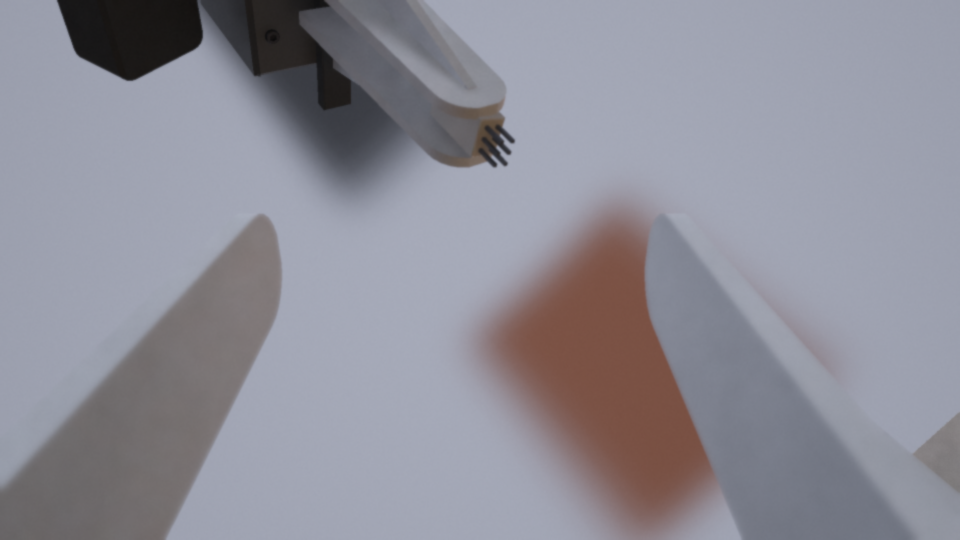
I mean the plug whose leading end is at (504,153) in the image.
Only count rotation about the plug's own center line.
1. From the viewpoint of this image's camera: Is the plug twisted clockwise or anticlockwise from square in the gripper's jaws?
clockwise
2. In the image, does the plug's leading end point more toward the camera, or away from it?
toward
